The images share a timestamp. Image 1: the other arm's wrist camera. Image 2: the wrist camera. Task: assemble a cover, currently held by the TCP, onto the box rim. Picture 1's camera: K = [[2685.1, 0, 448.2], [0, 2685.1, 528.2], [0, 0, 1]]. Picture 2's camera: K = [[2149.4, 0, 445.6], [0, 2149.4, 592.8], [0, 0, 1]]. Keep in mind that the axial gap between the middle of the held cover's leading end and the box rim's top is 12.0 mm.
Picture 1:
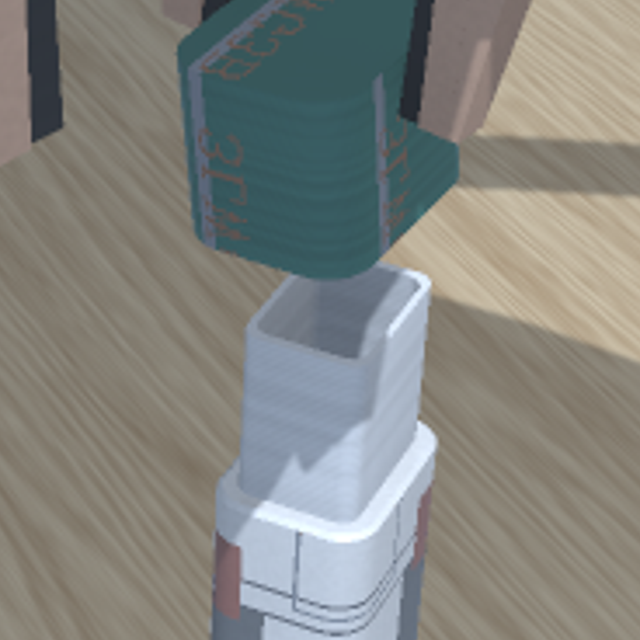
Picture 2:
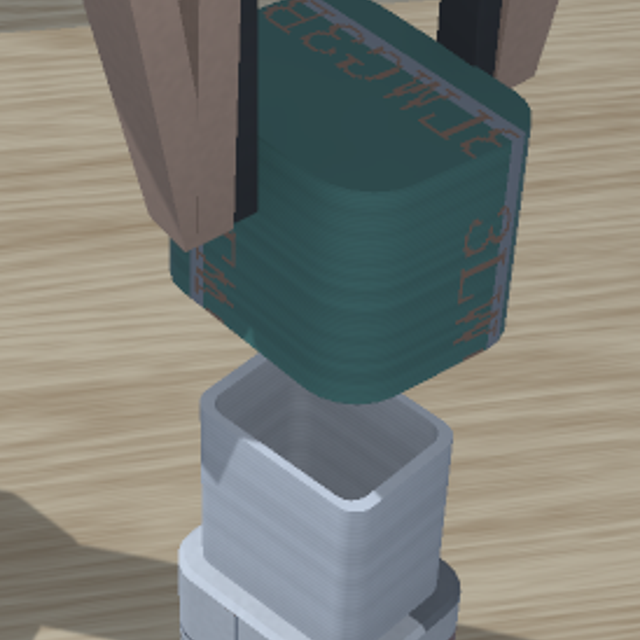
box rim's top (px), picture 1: [339, 304]
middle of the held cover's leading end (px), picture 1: [328, 201]
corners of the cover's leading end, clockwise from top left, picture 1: [173, 239], [309, 118], [477, 165], [348, 293]
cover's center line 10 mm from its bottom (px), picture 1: [322, 111]
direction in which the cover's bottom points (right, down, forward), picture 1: [0.02, 0.77, 0.64]
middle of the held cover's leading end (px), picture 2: [336, 297]
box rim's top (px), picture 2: [326, 418]
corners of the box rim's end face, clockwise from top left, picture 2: [189, 402], [298, 324], [463, 434], [356, 520]
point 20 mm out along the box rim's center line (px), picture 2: [334, 235]
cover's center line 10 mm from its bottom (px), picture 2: [342, 191]
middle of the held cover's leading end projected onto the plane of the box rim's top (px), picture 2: [331, 402]
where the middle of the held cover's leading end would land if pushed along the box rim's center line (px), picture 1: [321, 304]
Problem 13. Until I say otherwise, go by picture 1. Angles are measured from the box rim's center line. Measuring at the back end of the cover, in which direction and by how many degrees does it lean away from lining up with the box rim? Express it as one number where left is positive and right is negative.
+6°
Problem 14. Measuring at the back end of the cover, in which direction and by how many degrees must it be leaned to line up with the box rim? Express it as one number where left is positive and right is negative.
-6°
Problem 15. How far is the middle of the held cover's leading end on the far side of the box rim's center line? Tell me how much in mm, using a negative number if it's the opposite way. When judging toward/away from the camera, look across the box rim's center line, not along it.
-0.3
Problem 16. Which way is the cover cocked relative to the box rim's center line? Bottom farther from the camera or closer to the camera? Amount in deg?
1° farther
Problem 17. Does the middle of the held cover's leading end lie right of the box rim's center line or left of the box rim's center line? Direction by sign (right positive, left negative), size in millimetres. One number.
-1.9
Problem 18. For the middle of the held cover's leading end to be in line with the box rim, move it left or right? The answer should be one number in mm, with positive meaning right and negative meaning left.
+1.9
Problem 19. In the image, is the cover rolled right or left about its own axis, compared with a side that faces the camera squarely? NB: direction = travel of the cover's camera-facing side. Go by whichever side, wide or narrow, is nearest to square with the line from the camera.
left
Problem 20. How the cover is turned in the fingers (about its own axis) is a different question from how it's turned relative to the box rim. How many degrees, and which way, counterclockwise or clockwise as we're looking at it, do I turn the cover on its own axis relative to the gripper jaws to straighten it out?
3 degrees clockwise
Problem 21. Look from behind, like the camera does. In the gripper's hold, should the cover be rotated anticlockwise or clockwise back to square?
It should be rotated clockwise by 3 degrees.
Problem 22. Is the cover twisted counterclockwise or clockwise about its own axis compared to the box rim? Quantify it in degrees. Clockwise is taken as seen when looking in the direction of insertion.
7° clockwise
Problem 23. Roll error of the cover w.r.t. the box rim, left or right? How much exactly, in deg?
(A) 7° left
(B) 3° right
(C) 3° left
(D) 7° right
A
